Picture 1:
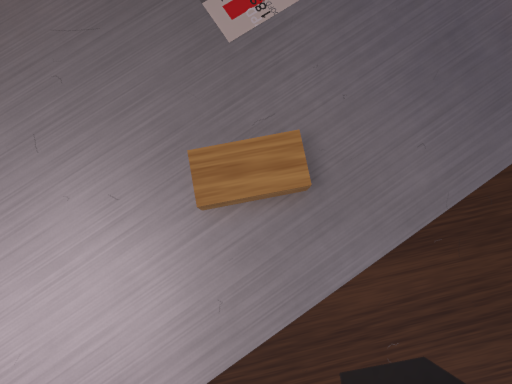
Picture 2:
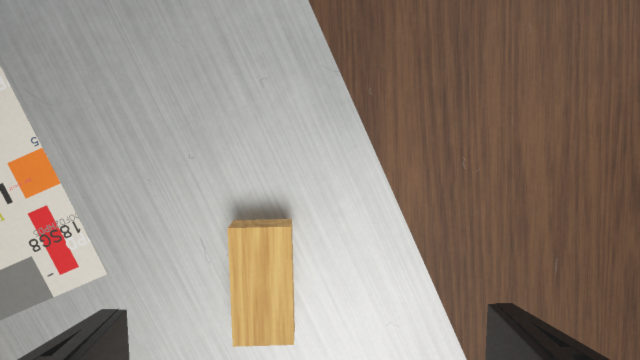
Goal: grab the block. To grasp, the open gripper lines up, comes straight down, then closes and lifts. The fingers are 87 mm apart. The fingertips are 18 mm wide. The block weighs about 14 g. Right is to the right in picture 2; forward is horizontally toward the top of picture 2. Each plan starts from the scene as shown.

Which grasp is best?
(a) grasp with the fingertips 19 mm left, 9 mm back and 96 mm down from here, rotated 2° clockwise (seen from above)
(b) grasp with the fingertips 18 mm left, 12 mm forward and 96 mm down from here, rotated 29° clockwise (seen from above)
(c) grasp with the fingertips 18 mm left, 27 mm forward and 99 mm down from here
(a)

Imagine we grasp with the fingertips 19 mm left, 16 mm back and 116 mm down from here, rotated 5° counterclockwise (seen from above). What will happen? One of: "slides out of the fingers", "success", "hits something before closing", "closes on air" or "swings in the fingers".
hits something before closing

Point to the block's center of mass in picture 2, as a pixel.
[263, 281]
